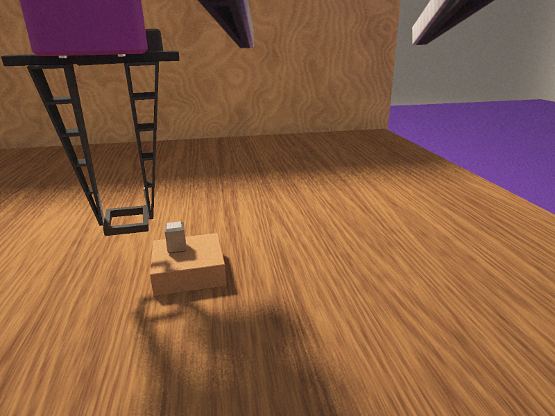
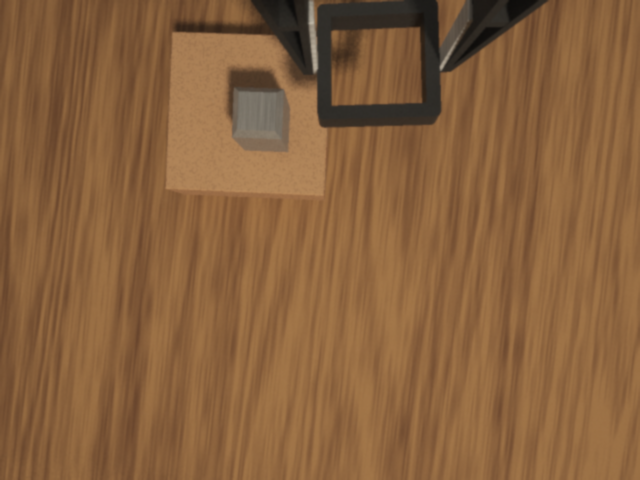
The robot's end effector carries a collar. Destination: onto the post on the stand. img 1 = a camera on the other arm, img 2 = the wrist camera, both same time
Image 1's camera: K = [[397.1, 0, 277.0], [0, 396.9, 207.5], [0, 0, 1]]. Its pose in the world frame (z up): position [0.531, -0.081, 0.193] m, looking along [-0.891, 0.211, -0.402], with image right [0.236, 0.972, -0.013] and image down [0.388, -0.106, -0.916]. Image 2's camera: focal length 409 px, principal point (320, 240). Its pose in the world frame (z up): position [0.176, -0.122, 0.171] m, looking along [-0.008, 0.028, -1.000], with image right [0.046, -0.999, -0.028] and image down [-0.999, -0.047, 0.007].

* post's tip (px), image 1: (174, 225)
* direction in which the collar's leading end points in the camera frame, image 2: [0.06, 0.09, 0.99]

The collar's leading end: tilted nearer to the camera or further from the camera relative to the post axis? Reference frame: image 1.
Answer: further

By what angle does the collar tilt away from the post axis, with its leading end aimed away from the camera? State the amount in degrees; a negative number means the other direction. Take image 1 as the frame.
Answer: 6
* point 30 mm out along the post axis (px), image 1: (169, 192)
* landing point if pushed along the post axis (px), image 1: (129, 234)
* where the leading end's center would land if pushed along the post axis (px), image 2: (372, 84)

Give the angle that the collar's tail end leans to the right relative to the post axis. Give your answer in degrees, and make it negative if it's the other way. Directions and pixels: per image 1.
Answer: 2
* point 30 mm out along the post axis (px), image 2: (233, 72)
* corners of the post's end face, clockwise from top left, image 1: (167, 222), (181, 221), (181, 227), (166, 228)
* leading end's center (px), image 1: (127, 223)
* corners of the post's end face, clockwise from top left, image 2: (238, 91), (276, 92), (274, 131), (236, 129)

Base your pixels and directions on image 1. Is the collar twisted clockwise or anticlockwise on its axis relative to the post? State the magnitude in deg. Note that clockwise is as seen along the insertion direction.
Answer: anticlockwise, 3°

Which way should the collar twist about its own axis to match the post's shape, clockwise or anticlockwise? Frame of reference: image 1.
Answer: clockwise
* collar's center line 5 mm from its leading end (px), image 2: (377, 61)
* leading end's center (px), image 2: (376, 70)
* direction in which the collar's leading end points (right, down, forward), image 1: [-0.05, 0.88, 0.48]
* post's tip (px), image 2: (256, 111)

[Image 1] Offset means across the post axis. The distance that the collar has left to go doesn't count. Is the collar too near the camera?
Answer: Yes

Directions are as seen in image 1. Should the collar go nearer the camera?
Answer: No
